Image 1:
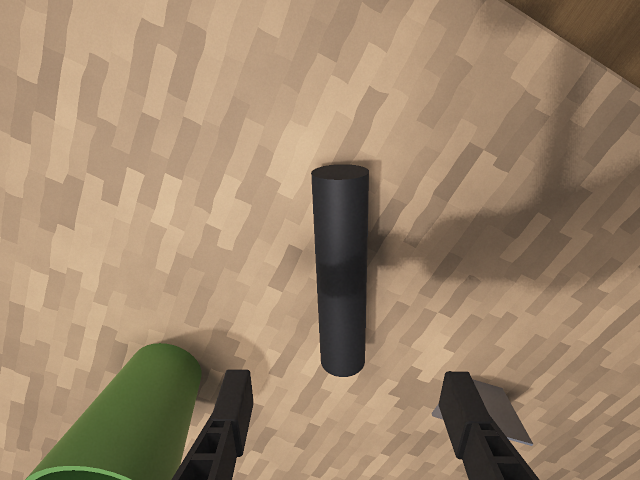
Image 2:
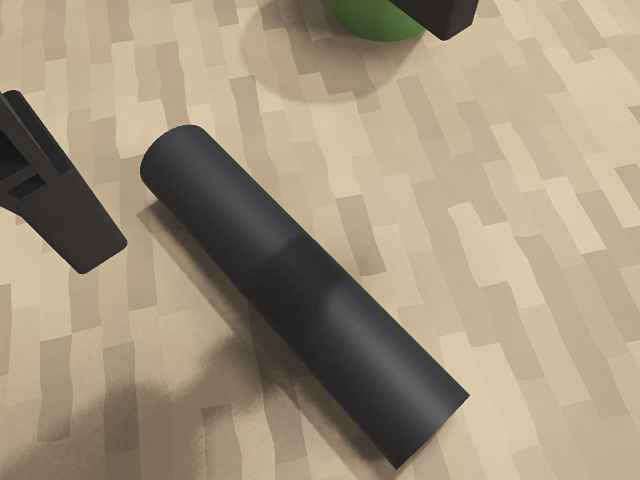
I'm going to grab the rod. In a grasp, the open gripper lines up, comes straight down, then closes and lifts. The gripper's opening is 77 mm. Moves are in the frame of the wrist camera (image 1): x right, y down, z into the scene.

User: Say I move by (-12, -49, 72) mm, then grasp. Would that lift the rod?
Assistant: Yes

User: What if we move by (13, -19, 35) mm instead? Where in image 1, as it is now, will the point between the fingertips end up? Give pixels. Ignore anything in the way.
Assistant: (366, 322)

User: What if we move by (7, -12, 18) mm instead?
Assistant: (359, 344)

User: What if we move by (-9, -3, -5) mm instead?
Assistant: (323, 384)

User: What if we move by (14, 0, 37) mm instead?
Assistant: (369, 358)

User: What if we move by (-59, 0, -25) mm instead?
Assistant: (176, 418)
